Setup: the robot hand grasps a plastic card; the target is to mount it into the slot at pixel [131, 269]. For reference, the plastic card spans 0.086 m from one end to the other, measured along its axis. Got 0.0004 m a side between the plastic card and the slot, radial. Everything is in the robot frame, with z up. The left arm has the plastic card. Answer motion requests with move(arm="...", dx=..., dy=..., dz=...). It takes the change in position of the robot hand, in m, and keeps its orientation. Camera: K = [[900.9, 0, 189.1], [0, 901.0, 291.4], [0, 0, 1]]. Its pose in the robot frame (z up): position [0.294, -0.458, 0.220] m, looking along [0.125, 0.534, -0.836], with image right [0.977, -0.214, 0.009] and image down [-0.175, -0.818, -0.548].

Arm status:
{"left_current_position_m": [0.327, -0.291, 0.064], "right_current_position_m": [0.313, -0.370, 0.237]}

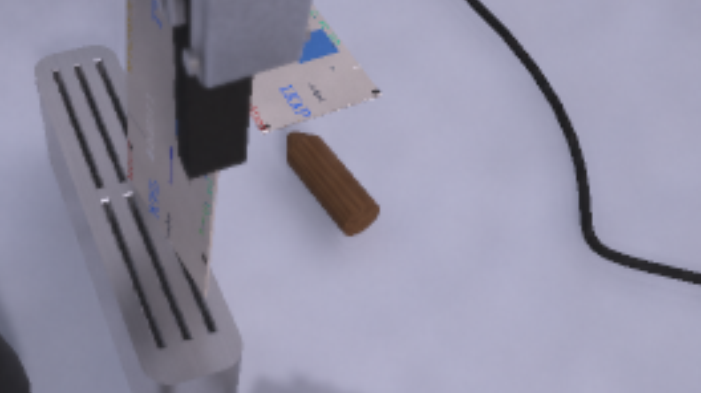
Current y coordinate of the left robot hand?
-0.291
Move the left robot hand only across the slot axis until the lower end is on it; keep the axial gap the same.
move(arm="left", dx=-0.012, dy=-0.008, dz=0.000)
